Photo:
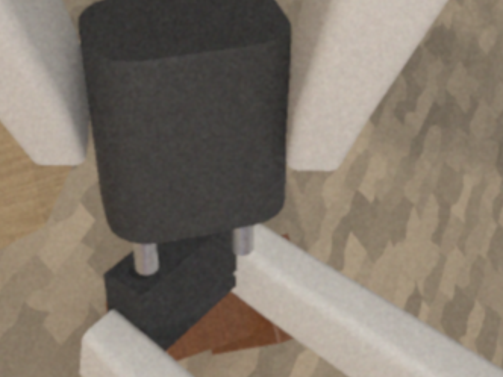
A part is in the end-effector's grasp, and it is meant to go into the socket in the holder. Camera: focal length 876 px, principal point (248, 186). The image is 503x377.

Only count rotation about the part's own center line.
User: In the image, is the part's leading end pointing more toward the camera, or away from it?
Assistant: away
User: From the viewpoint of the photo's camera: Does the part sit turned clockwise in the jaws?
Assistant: no
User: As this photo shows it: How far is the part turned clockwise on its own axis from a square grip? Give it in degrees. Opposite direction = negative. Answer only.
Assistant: -16
